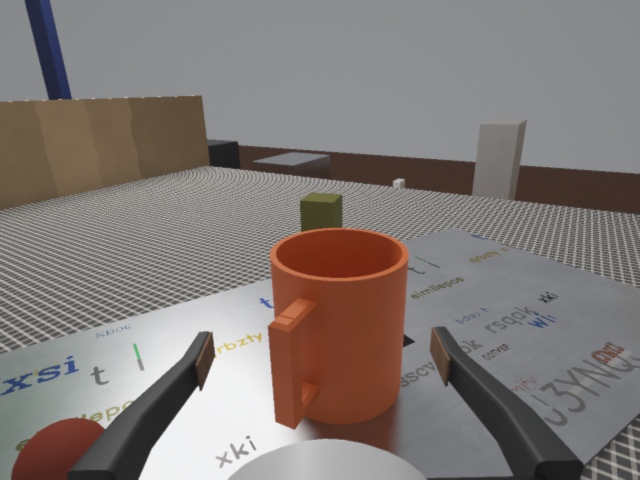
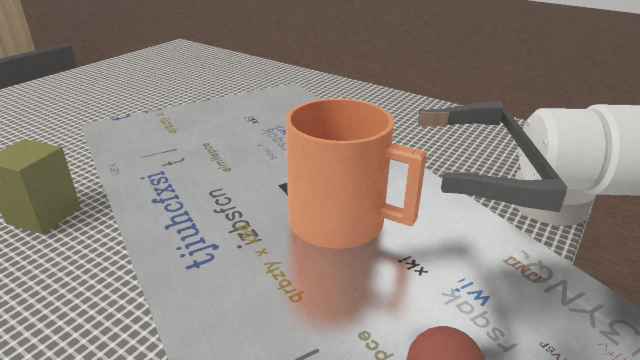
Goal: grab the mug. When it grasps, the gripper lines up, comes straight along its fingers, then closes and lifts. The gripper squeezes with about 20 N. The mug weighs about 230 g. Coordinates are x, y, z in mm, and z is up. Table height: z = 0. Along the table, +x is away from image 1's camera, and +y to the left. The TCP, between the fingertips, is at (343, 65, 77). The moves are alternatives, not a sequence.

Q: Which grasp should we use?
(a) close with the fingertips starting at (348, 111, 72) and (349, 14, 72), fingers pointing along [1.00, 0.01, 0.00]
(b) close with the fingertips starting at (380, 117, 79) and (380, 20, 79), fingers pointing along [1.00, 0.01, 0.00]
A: (b)

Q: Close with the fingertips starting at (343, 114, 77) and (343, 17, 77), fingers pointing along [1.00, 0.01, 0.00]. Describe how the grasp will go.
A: The fingers miss it, and close on air.

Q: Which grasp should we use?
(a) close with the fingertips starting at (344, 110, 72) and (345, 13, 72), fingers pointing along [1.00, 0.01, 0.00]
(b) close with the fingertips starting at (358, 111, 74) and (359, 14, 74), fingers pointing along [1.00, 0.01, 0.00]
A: (b)

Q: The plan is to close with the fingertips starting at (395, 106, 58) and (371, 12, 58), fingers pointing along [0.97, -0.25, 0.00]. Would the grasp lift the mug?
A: Yes.

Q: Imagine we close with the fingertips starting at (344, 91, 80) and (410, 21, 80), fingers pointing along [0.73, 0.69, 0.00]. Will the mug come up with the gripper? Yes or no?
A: No

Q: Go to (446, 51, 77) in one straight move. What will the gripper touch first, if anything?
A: The mug

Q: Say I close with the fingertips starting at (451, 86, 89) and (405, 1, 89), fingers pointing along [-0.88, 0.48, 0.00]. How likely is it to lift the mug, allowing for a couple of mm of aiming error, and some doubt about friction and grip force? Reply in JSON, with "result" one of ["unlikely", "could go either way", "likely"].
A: {"result": "could go either way"}

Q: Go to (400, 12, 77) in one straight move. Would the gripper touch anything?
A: Yes

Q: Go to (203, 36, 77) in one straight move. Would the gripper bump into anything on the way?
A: No

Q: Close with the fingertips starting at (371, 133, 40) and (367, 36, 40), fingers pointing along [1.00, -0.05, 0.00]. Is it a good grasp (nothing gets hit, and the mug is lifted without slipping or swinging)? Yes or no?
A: Yes

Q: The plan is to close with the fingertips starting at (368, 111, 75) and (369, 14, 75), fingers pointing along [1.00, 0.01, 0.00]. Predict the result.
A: It's held firmly, and lifts cleanly.

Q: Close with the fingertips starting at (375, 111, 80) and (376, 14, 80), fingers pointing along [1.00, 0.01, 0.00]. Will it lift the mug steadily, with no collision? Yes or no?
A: Yes
